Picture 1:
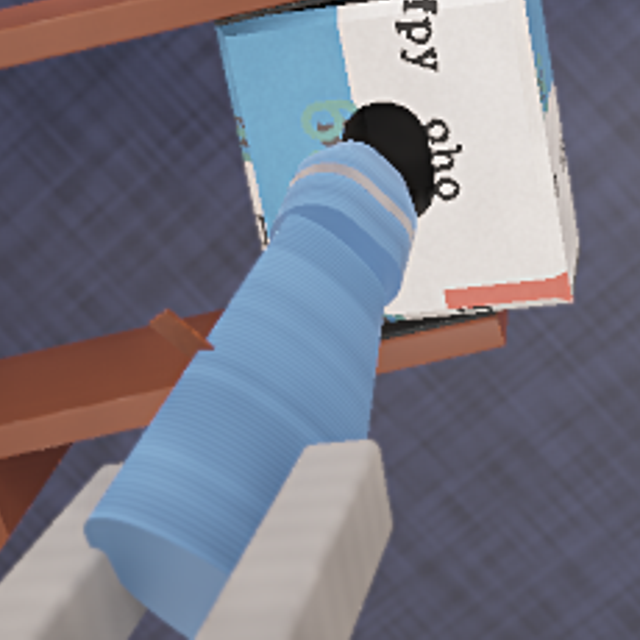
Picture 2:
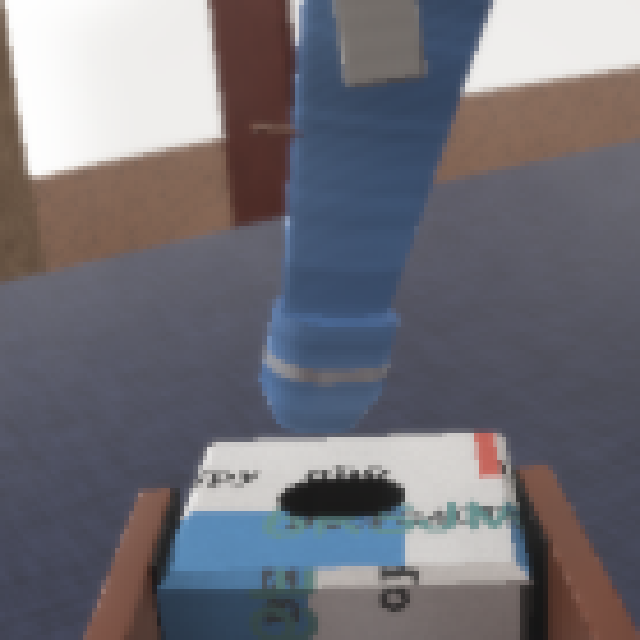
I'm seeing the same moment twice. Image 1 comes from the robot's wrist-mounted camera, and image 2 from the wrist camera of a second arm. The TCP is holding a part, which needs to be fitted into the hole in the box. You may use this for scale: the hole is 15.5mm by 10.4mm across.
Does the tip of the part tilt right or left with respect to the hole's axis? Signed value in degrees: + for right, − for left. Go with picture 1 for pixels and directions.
-1
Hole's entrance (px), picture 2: (341, 497)
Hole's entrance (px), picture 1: (389, 163)
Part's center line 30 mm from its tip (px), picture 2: (364, 171)
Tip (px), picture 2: (314, 419)
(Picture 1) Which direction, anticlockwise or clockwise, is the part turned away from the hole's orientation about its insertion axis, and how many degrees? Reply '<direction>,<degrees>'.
anticlockwise,30
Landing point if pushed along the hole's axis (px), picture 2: (321, 497)
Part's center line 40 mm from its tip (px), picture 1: (259, 480)
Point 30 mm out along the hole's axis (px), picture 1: (316, 281)
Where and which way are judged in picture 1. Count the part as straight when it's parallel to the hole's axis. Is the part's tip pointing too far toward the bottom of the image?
No
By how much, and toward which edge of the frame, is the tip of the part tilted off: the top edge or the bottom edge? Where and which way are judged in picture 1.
14° toward the top edge
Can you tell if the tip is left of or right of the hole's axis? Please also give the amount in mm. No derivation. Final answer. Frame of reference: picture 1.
Left, 0.2 mm
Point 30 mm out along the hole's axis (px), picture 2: (324, 254)
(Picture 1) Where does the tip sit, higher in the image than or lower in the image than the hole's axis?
Higher
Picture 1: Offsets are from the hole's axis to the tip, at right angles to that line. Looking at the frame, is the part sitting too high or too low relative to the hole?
Too high
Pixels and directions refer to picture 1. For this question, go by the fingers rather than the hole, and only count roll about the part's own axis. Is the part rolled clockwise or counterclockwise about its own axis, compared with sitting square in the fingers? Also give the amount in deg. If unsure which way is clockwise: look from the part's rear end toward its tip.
Counterclockwise, 30°
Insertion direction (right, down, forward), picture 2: [0.05, 0.95, 0.30]
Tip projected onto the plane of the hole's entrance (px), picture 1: (386, 143)
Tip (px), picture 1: (365, 176)
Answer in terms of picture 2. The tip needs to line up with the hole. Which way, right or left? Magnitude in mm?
Right, 2.4 mm
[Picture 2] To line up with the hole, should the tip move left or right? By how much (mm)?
Right, 2.4 mm
